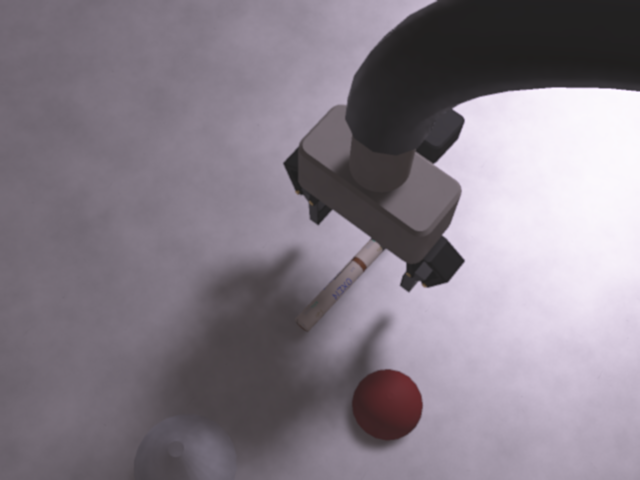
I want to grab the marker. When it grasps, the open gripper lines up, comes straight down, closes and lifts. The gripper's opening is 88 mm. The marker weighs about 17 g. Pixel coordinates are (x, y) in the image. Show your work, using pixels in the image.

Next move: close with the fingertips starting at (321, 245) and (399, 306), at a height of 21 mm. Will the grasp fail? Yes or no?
Way in: clear.
Between the pads: nothing. They close 5 mm short of it.
Answer: Yes
